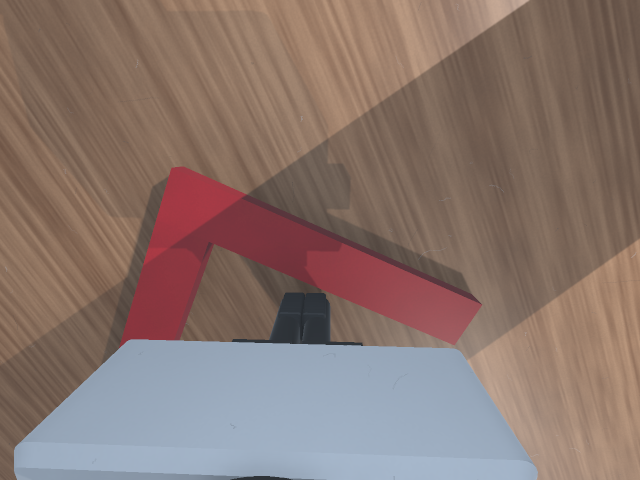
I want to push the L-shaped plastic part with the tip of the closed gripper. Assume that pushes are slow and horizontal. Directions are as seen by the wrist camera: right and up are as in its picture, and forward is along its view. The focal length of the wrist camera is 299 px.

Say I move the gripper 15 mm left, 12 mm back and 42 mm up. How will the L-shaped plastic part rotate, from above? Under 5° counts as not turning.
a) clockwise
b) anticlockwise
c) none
b
